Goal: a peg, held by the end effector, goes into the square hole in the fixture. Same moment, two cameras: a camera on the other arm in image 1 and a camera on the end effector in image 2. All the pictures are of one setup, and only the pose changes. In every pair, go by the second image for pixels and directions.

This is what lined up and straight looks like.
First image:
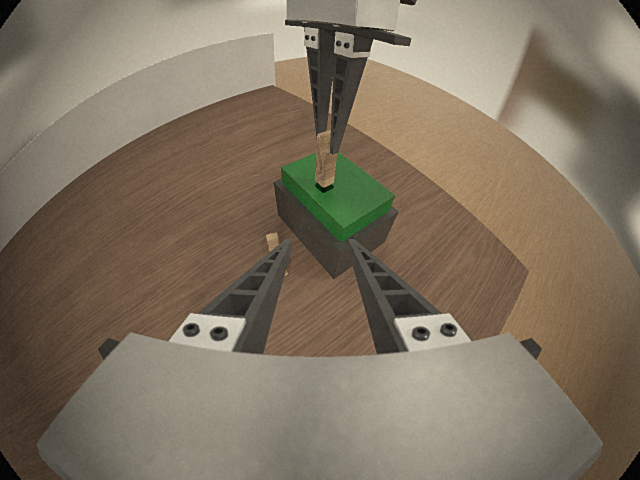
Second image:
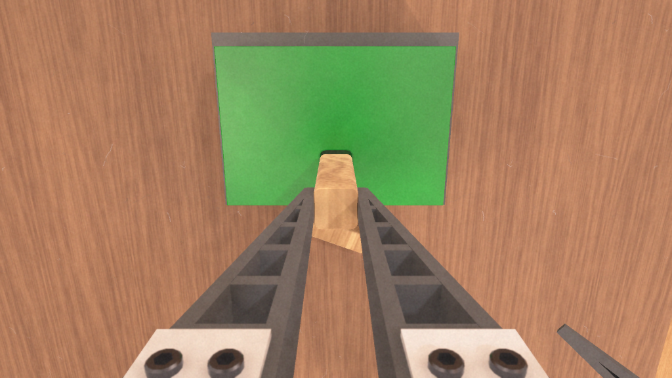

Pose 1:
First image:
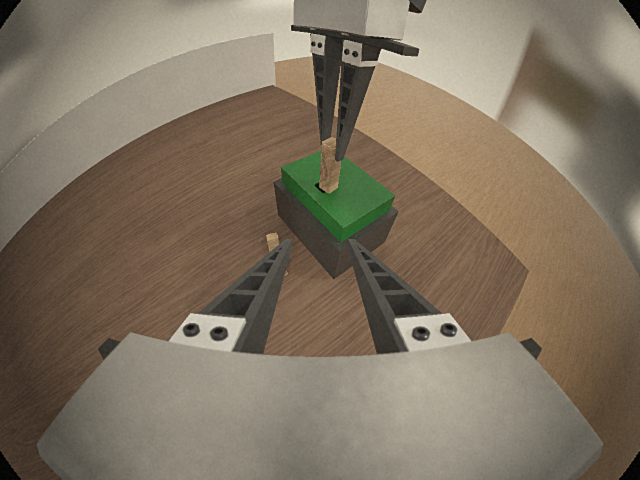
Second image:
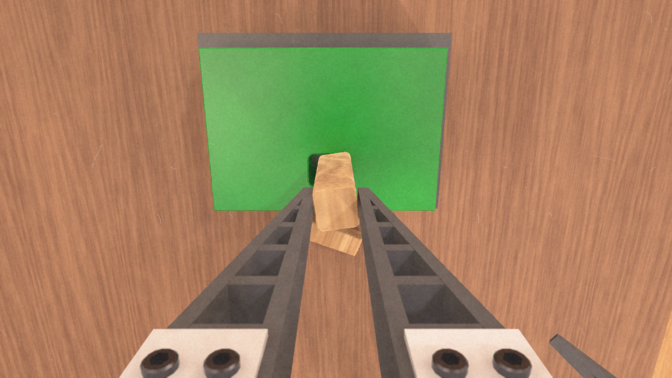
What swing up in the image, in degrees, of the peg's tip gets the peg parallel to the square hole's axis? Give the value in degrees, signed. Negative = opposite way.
0
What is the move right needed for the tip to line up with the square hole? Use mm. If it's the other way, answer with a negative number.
-5
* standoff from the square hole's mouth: 1 mm

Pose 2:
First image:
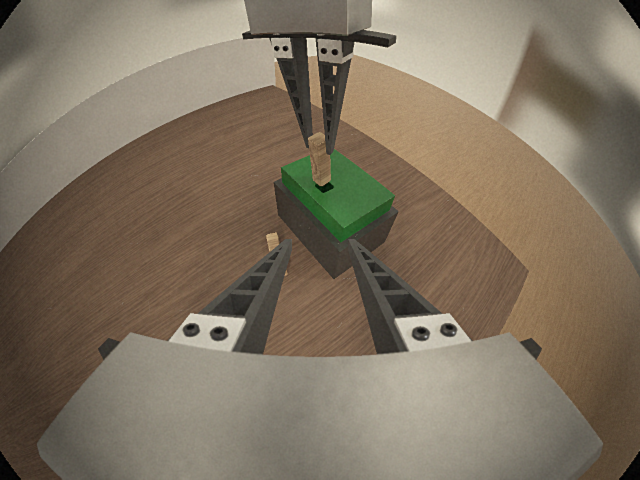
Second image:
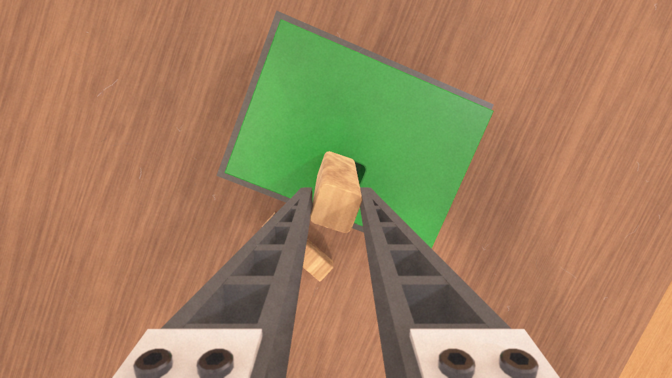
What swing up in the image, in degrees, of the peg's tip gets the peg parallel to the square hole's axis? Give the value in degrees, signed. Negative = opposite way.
-8
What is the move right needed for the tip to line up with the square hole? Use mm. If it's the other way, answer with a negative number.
5
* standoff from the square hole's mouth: 4 mm

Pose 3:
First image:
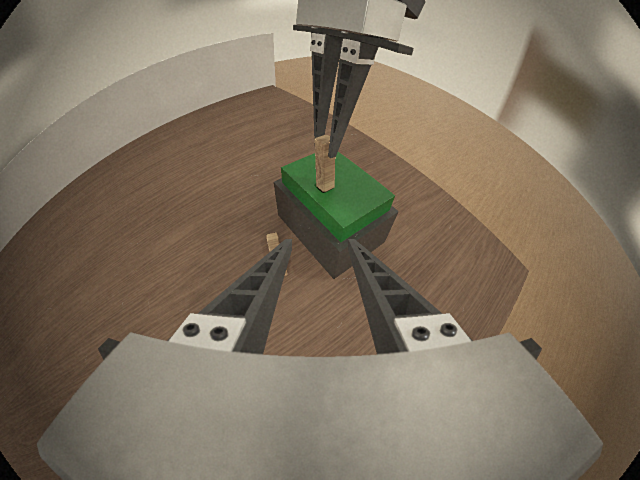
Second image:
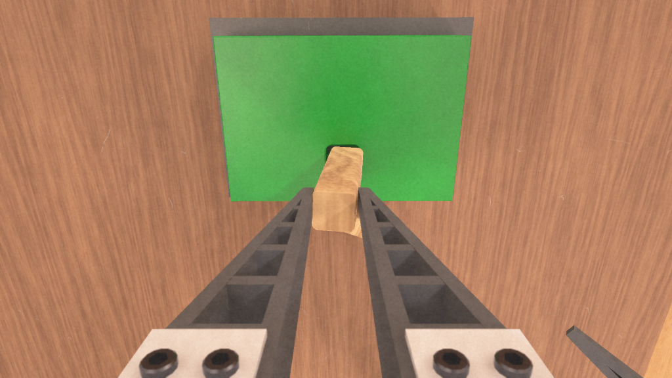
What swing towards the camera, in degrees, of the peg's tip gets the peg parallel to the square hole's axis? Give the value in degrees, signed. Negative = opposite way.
1
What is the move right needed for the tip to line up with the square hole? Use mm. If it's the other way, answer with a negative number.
-2
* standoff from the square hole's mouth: 1 mm
